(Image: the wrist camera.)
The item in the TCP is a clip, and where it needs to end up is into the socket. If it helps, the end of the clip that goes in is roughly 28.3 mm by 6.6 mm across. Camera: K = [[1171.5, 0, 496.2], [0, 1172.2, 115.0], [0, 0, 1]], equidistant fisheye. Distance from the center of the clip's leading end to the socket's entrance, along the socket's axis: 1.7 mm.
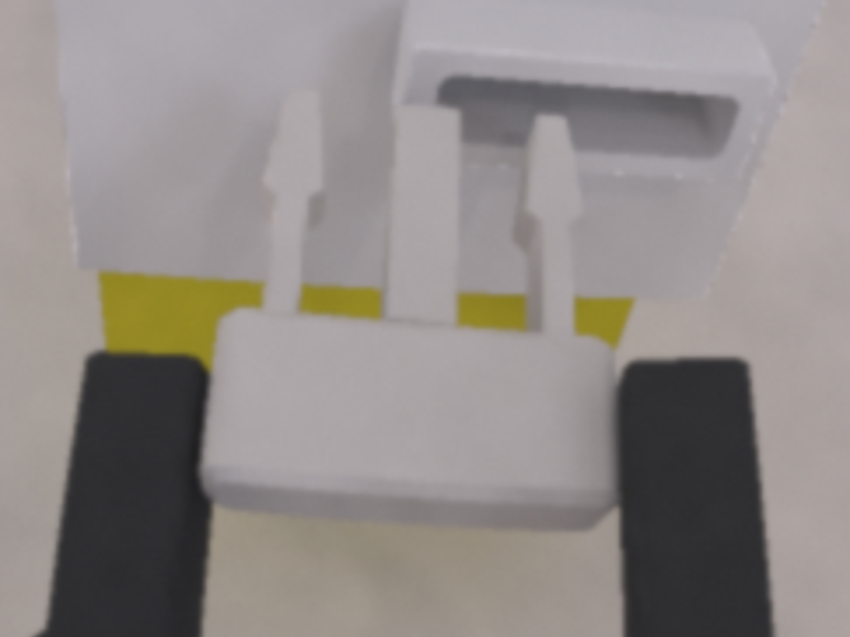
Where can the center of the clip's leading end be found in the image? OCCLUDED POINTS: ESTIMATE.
[425, 123]
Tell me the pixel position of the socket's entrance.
[588, 119]
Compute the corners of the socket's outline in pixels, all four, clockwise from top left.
[440, 73], [744, 97], [720, 160], [428, 141]
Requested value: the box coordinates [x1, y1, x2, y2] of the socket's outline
[428, 73, 744, 160]
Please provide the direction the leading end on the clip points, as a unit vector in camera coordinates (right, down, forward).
[0.00, -0.81, 0.59]
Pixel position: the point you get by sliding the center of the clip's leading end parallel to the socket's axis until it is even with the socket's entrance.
[424, 112]
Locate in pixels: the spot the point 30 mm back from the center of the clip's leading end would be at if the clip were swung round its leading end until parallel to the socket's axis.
[448, 379]
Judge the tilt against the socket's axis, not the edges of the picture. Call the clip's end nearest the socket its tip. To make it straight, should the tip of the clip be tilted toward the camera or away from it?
The tip should be tilted 14.5° away from the camera.
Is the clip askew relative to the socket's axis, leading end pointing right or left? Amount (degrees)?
Right, 7.8°
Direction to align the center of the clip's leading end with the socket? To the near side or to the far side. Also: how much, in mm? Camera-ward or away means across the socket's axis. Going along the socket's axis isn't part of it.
Far side, 4 mm
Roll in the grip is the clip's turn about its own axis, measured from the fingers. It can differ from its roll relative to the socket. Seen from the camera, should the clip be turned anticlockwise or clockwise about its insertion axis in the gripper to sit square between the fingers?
Anticlockwise
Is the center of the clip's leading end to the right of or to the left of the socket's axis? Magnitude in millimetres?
Left, 15 mm
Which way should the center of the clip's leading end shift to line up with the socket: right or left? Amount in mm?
Right, 15 mm
